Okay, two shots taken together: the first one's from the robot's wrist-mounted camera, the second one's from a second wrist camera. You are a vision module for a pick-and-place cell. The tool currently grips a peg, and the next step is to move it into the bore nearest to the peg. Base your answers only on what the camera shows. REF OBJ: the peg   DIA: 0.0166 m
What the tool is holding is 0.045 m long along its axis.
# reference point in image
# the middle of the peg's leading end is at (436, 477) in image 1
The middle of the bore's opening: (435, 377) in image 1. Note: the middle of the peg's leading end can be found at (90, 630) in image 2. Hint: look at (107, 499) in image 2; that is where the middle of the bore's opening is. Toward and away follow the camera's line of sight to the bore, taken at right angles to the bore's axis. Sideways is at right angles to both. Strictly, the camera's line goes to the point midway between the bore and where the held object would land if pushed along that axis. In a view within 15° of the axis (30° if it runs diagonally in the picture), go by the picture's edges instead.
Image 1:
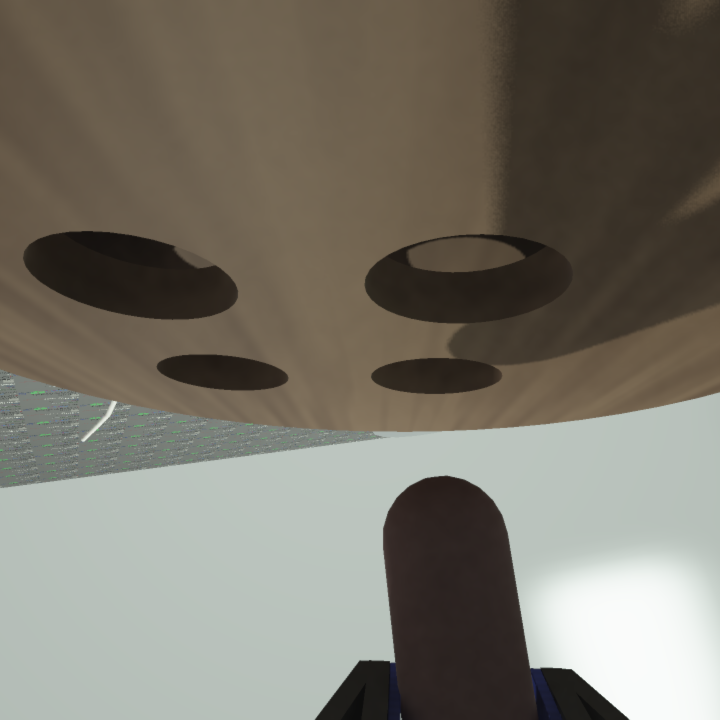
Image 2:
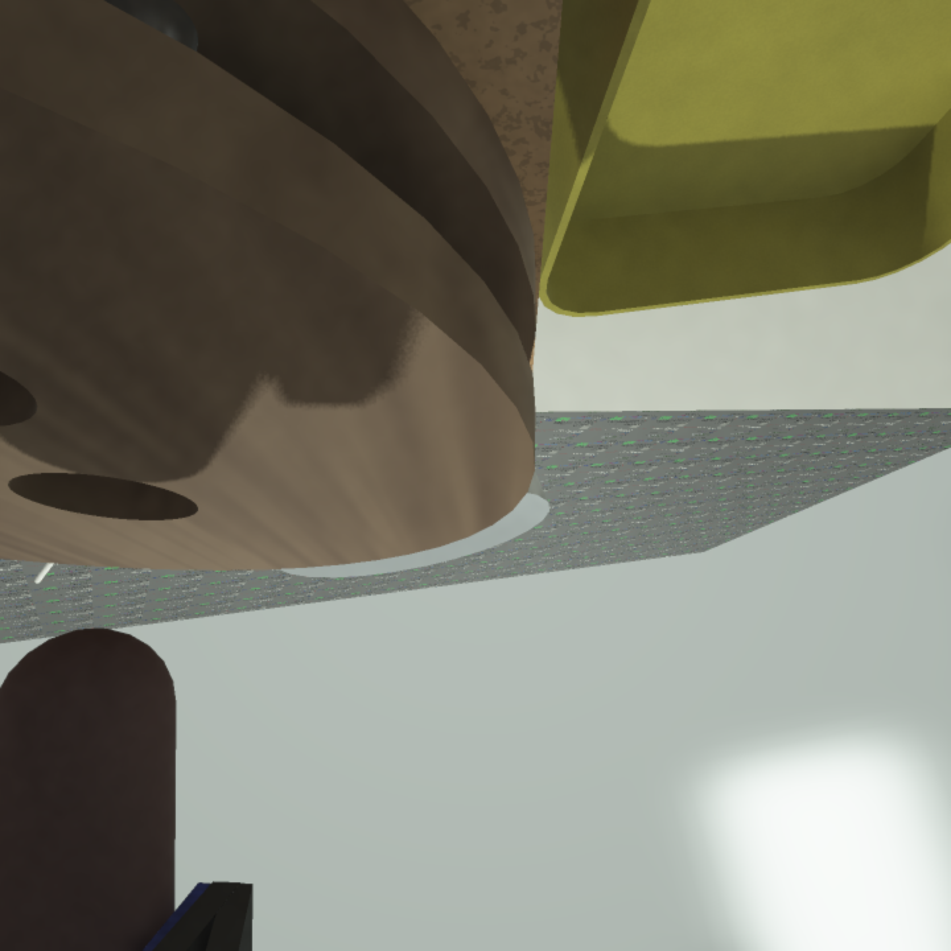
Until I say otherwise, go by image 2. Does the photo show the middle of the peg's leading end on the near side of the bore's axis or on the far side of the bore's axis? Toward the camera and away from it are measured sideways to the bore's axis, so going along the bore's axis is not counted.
far side
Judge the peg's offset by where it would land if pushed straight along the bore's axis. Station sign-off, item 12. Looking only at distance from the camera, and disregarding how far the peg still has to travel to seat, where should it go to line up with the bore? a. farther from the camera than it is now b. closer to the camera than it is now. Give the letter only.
b
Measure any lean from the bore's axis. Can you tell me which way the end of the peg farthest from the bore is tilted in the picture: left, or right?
Right
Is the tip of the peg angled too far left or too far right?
Too far left
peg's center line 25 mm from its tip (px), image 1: (463, 679)
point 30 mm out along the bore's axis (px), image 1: (438, 607)
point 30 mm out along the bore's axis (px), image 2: (50, 801)
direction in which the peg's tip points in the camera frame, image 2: [-0.10, -0.96, 0.27]
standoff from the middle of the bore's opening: 13.7 mm
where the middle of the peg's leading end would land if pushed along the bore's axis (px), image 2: (114, 502)
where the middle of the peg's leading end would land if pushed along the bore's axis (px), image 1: (434, 380)
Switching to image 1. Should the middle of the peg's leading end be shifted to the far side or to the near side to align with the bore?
near side
